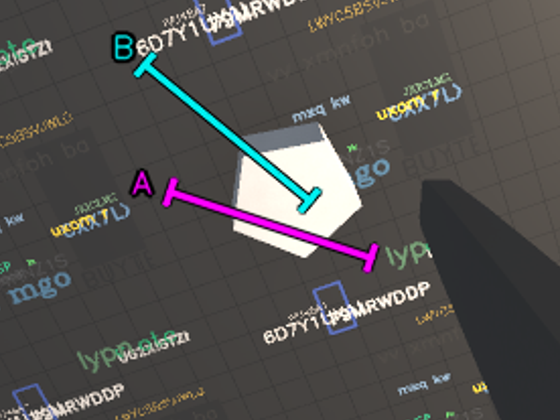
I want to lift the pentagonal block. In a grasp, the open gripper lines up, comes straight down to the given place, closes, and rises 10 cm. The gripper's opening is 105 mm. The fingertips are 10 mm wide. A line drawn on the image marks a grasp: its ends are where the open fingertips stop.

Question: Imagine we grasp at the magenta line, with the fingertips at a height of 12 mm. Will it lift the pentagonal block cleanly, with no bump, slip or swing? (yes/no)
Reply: yes
